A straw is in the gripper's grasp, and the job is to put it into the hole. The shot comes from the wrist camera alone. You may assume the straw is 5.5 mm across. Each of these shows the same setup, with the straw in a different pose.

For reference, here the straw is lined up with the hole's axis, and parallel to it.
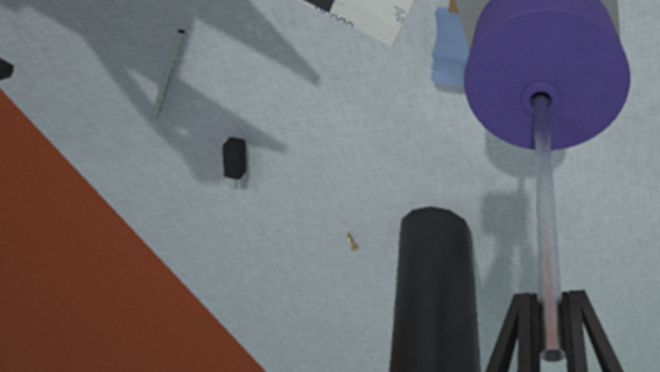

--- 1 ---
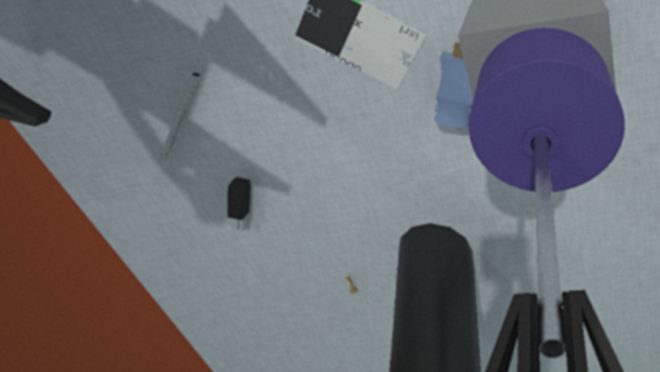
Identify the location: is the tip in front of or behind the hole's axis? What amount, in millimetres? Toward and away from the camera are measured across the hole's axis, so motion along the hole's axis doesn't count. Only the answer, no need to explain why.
3.8 mm in front
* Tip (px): (540, 140)
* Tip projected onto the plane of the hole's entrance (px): (540, 137)
